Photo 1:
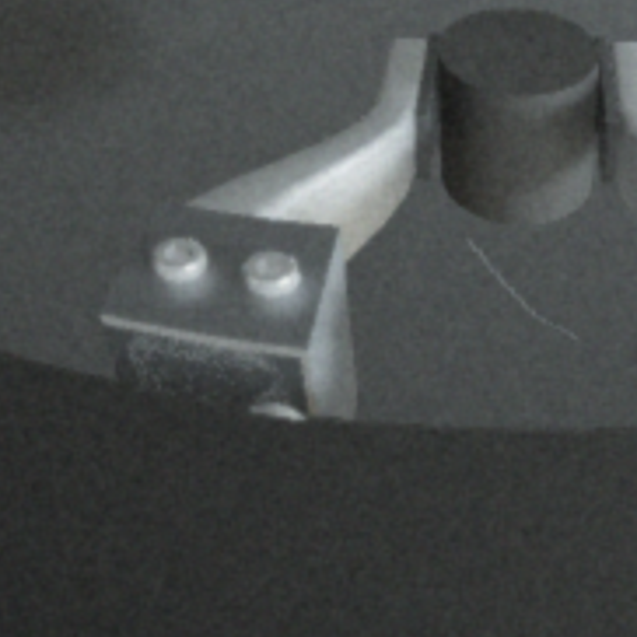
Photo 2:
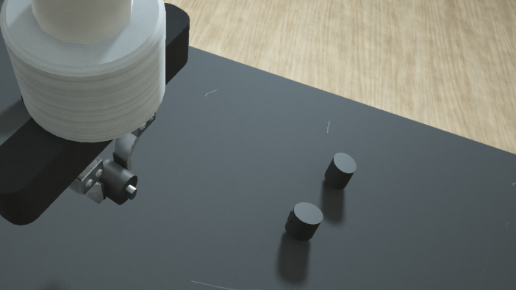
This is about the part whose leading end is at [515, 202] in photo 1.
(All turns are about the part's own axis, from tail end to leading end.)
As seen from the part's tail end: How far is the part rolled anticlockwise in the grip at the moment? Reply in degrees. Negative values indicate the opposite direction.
17

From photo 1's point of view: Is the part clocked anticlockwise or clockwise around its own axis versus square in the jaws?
Anticlockwise

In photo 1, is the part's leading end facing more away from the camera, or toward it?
Away

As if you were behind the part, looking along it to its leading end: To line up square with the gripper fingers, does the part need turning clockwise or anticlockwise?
Clockwise

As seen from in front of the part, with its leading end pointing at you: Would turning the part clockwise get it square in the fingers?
No
